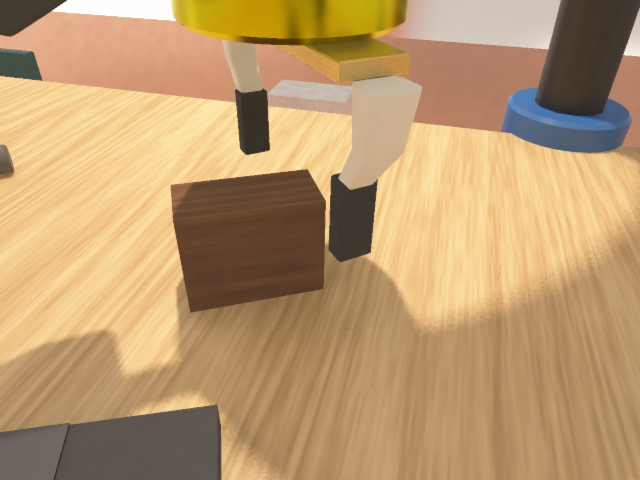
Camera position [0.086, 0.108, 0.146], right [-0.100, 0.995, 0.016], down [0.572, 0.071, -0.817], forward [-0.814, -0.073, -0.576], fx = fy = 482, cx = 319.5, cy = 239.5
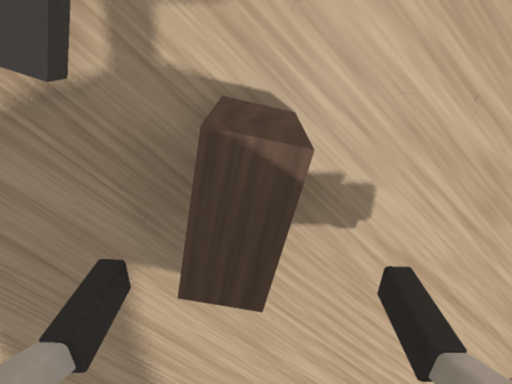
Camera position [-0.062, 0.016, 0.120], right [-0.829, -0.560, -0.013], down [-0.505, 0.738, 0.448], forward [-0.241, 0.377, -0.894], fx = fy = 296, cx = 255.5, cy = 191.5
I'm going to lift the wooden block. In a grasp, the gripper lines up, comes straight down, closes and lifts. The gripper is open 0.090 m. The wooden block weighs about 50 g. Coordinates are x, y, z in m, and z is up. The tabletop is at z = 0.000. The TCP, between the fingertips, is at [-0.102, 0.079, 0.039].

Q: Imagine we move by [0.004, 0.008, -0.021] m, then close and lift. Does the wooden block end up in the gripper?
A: Yes

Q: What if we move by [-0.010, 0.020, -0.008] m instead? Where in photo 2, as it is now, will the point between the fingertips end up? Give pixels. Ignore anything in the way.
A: [247, 303]

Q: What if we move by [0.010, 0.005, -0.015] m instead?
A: [226, 247]

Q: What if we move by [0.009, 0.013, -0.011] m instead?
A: [219, 269]

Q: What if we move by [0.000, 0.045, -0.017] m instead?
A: [201, 311]

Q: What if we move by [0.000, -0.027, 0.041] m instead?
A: [327, 338]

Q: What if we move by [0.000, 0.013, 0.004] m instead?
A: [234, 307]
